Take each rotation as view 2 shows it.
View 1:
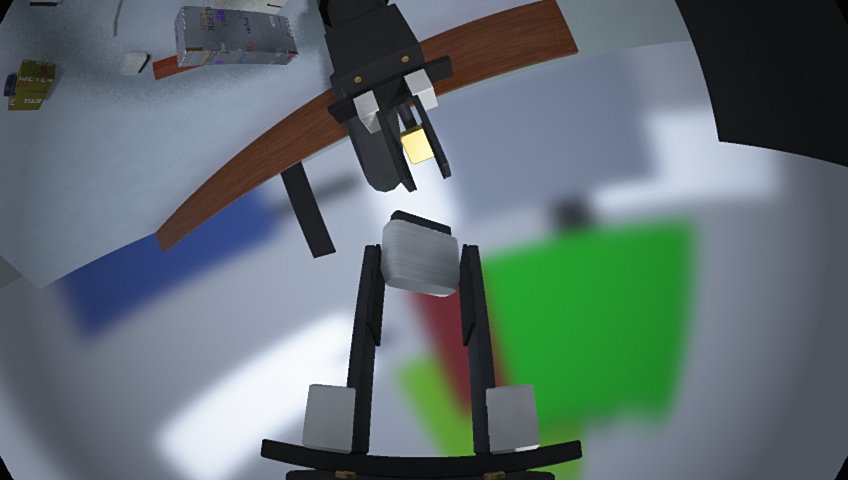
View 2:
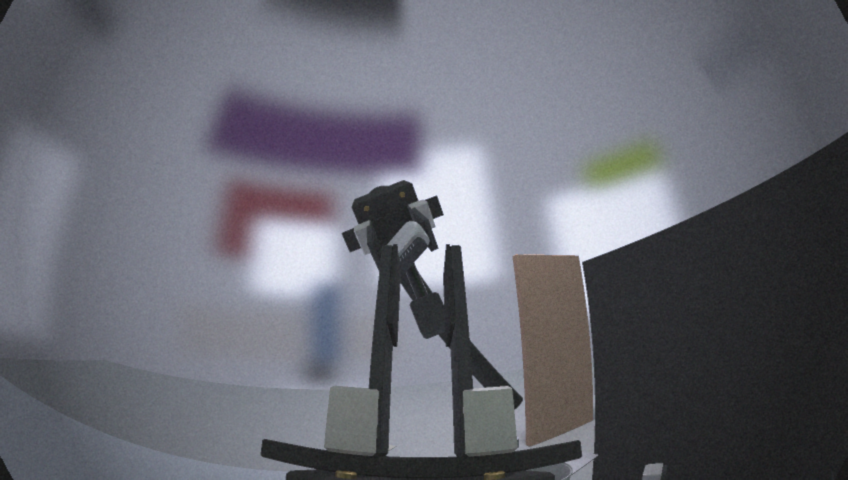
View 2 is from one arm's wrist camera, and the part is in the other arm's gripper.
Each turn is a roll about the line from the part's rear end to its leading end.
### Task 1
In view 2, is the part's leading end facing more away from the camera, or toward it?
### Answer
Toward
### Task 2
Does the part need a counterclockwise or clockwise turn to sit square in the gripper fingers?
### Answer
Clockwise
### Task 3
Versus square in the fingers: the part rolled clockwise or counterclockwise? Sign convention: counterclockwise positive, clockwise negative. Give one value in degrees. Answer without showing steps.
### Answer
+30
